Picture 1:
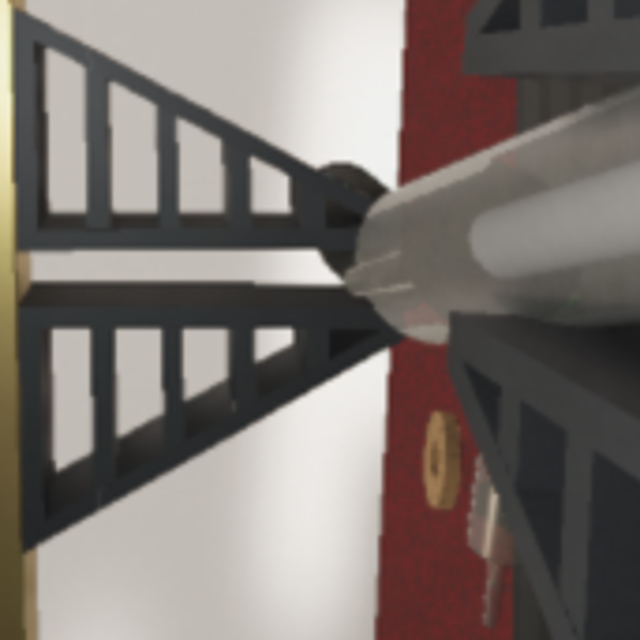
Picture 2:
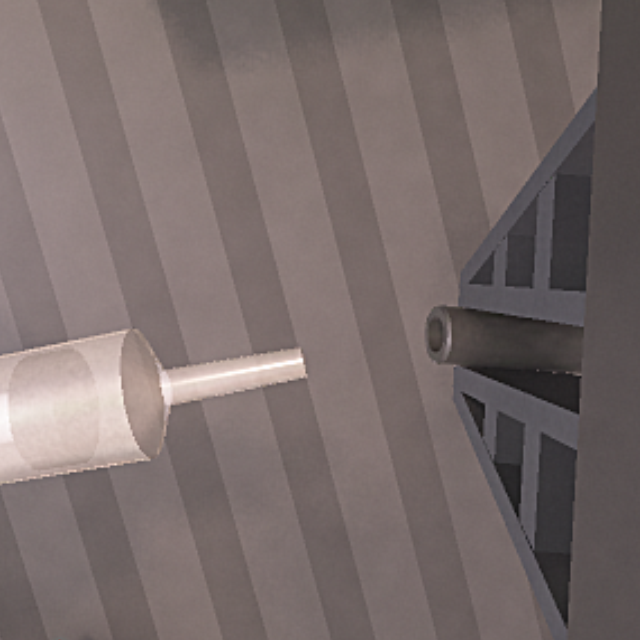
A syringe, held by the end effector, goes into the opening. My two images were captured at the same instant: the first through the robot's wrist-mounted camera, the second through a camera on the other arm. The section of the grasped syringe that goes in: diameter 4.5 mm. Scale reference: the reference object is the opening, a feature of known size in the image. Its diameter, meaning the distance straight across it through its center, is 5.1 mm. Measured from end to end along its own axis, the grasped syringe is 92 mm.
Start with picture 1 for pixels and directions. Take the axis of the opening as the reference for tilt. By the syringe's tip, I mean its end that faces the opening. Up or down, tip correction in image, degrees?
Up 17°
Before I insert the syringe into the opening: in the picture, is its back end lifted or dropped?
Lifted
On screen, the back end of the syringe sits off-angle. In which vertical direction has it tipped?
Up
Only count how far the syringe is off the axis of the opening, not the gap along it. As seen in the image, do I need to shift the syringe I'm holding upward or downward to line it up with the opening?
downward
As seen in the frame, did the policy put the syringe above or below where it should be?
Above
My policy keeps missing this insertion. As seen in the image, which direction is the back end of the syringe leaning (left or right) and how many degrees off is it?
Right, 15 degrees
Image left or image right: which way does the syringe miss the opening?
Image left
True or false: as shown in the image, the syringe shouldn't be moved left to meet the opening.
True
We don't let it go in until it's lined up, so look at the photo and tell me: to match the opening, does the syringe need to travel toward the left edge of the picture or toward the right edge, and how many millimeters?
Toward the right edge, 8.0 mm
